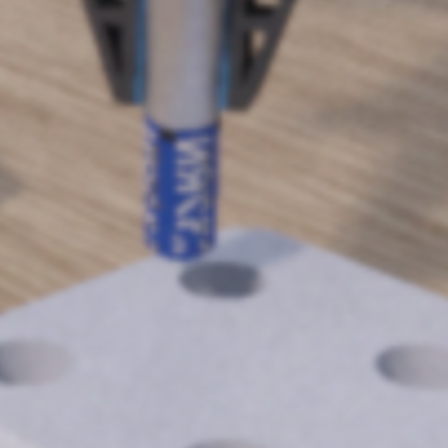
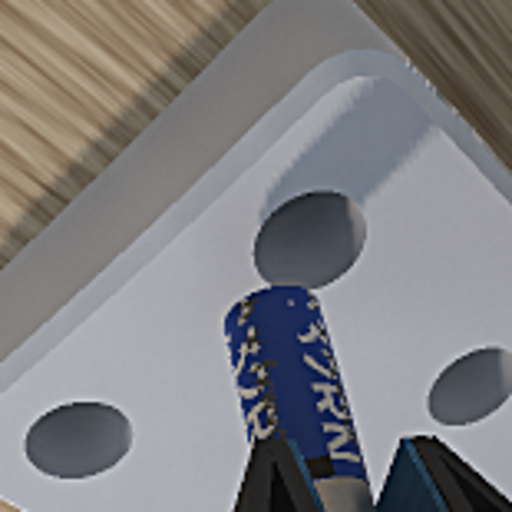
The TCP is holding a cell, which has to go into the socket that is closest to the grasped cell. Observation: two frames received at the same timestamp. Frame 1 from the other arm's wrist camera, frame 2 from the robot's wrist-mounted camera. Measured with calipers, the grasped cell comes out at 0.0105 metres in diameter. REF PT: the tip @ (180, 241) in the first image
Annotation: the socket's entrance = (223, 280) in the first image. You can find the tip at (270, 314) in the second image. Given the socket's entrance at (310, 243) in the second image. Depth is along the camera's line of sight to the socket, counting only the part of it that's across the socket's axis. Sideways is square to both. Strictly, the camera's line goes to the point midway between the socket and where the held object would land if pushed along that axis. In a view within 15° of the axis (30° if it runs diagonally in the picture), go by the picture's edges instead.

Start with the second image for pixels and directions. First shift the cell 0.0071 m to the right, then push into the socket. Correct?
Not yet. Tilt the cell's back end 6° to the right and 12° toward the viewer, pivoting on its tip. Then make that move, and guide it straight in.
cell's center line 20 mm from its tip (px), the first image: (182, 123)
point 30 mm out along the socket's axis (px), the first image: (230, 84)
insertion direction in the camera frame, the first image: [-0.05, 0.97, 0.24]
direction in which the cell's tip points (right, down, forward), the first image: [-0.06, 0.89, 0.46]
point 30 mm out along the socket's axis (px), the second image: (403, 439)
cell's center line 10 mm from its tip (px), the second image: (291, 394)
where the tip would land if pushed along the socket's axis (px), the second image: (253, 272)
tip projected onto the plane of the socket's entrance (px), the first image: (178, 288)

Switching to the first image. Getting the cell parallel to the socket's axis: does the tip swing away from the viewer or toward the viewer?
toward
